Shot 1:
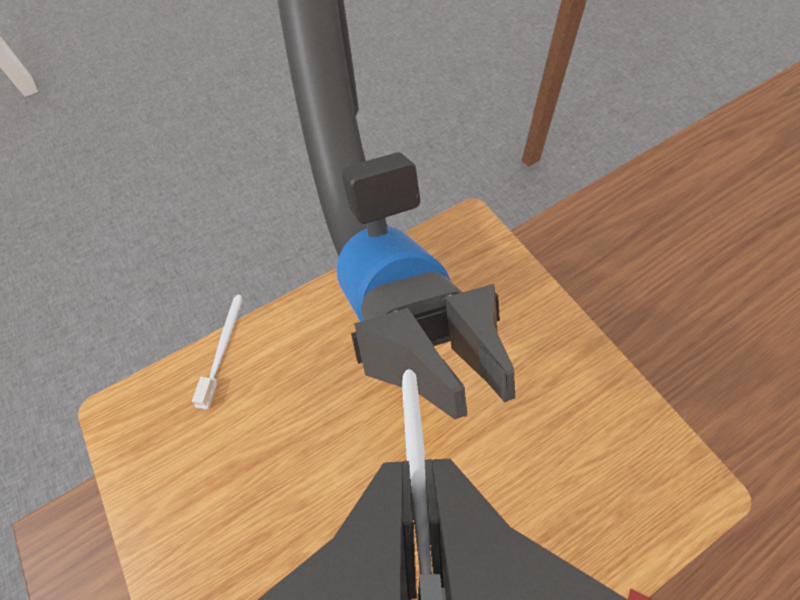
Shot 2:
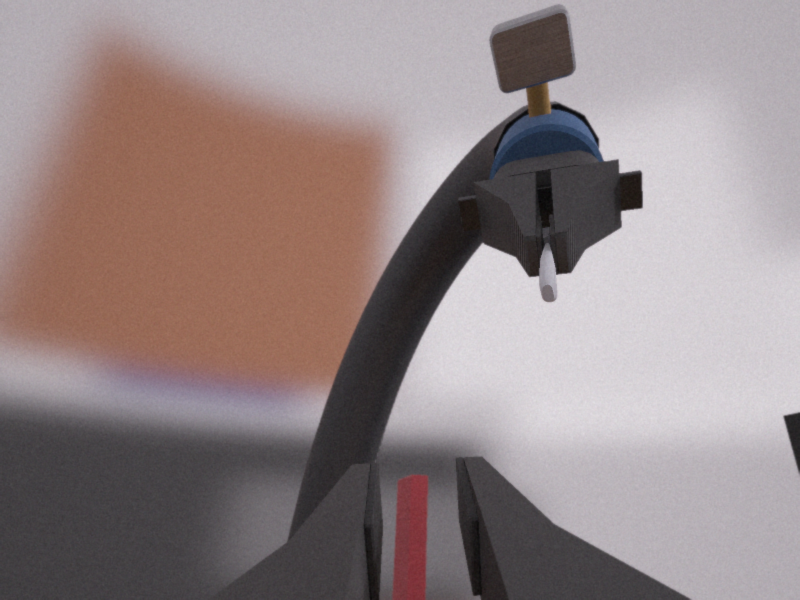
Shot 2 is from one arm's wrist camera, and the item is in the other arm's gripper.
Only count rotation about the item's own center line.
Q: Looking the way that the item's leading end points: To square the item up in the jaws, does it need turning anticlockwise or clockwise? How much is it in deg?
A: anticlockwise, 6 deg
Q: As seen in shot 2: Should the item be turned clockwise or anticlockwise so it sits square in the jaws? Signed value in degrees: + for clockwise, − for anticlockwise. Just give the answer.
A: 6
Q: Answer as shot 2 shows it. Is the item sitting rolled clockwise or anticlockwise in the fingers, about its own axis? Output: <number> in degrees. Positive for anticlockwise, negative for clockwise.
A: 6
